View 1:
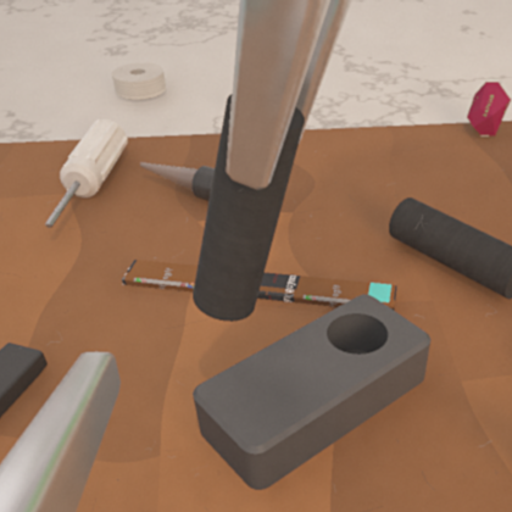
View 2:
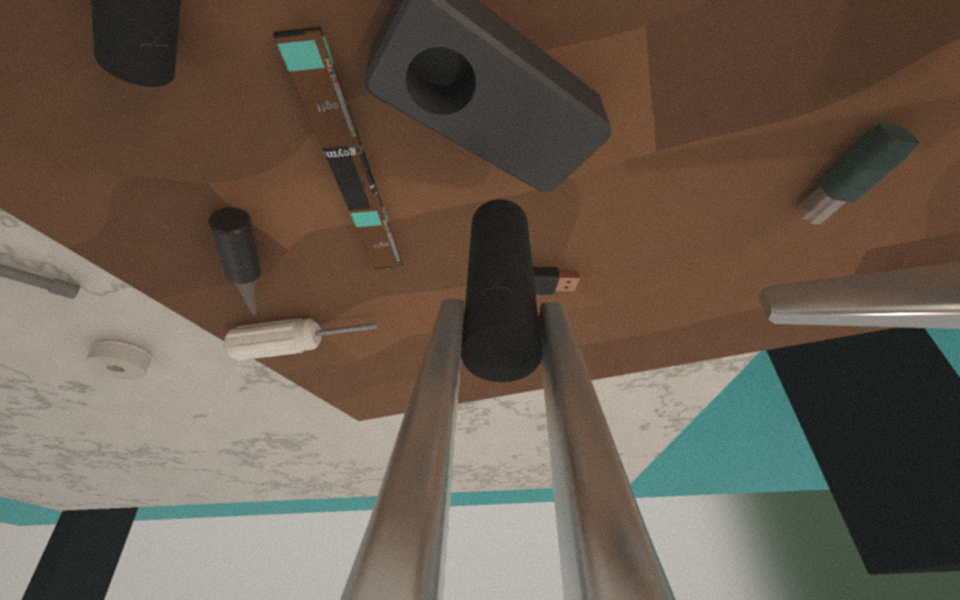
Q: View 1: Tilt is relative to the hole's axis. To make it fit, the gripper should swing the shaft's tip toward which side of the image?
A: Right
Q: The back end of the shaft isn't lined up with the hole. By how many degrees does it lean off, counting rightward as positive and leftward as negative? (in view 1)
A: +15°
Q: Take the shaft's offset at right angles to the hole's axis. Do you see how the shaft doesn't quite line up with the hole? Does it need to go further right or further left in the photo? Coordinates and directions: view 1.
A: It needs to go further right.
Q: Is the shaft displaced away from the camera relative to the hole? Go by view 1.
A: No
